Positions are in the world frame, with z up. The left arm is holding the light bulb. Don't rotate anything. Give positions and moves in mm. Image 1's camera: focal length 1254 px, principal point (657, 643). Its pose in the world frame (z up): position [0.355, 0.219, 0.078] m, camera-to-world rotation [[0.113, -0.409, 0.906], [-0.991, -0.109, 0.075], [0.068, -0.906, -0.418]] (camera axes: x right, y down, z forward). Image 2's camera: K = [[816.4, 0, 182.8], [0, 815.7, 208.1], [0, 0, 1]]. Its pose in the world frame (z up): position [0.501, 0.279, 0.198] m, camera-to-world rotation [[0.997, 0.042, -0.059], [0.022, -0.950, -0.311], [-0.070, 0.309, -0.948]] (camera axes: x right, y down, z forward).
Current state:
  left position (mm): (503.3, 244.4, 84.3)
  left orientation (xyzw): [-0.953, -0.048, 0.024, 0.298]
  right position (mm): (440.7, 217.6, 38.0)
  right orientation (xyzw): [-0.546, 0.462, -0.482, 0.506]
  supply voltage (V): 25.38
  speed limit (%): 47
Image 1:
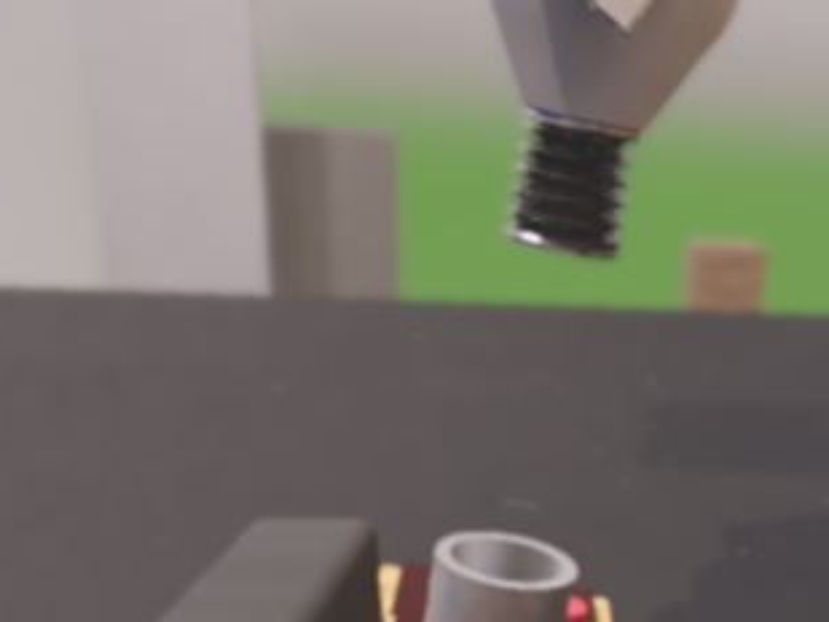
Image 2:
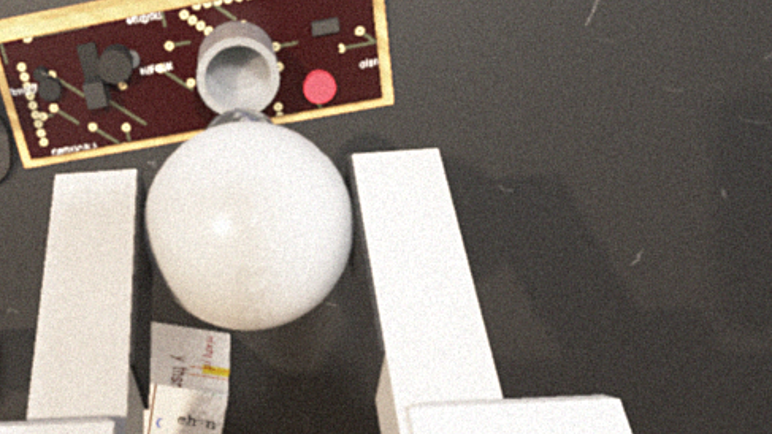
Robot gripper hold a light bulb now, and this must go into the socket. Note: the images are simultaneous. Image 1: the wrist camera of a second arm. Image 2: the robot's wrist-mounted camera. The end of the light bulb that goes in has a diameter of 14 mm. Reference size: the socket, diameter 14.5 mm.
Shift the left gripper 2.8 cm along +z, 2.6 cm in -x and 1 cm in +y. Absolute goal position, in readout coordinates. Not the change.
(477.3, 254.4, 112.3)
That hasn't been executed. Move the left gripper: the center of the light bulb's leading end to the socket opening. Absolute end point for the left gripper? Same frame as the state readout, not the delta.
(502.1, 249.8, 45.7)
